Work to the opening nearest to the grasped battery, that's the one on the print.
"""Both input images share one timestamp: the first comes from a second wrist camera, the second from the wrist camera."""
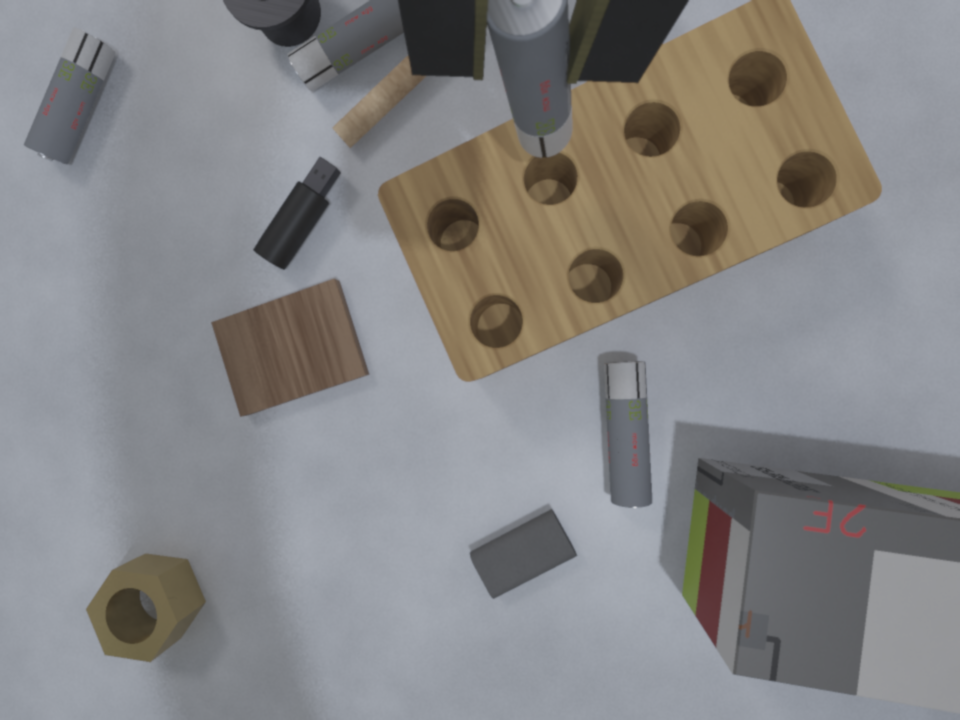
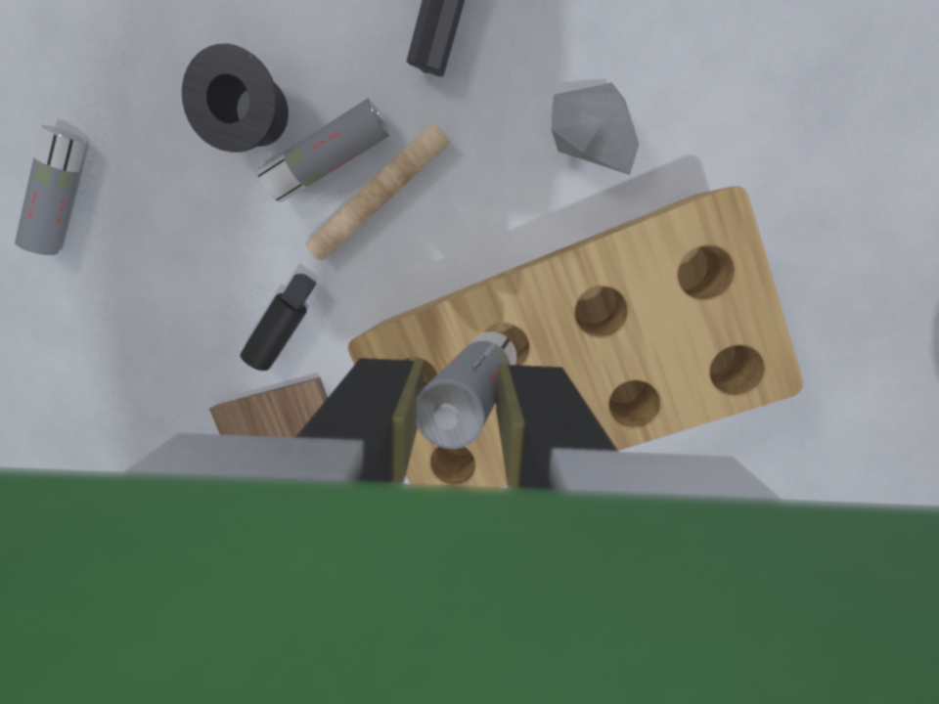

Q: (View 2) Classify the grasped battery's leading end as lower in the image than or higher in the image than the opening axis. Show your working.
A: Leading end at [492, 355], opening at [504, 348]
Gap along the axis ≈ 24.6 mm
Pushed straight in, it lands at [498, 337]
Its miss has a component of 10.2 px toward the top of the picture
Scale that way ≈ 2.89 px/mm
Offset = 10.2 / 2.89 = 3.5 mm
Final answer: Higher

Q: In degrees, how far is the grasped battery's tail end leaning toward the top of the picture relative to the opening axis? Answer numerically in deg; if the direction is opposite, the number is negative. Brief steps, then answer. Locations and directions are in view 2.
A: Leading end at [492, 355]
50 mm back along its center line: [447, 415]
If it were straight, that would be at [471, 419]
The difference has a component of 2.1 px toward the top of the picture
At about 4.84 px/mm, that's 2.1 / 4.84 = 0.4 mm
Its tail end leans asin(0.4 / 50) = 0° that way
Final answer: 0

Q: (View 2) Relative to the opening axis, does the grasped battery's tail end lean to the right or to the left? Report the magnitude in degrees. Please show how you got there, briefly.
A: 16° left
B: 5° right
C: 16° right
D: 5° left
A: Leading end at [492, 355]
50 mm back along its center line: [447, 415]
If it were straight, that would be at [471, 419]
The difference has a component of 23.3 px to the left
At about 5.1 px/mm, that's 23.3 / 5.1 = 4.6 mm
Its tail end leans asin(4.6 / 50) = 5° that way, so its leading end points to the right
Final answer: D

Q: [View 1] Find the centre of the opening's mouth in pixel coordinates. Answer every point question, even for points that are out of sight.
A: [550, 177]

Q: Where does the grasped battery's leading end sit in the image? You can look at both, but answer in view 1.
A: [544, 131]

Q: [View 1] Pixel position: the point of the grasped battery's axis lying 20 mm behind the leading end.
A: [538, 91]

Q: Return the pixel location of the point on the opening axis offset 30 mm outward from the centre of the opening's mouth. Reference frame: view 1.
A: [554, 134]

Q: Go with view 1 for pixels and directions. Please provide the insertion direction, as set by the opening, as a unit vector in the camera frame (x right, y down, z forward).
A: [0.10, 0.01, 0.99]

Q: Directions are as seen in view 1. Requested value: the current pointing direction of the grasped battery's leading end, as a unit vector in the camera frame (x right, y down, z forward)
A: [0.19, 0.01, 0.98]

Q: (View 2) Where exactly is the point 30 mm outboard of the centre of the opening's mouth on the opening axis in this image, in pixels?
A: [498, 372]

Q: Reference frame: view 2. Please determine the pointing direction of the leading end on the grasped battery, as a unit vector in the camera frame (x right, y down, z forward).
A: [0.22, -0.23, 0.95]

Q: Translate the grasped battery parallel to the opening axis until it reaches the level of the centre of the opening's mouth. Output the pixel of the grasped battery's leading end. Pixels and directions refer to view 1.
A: [543, 166]

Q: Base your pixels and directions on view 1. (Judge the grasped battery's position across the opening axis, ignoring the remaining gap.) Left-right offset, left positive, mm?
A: 2.6 mm
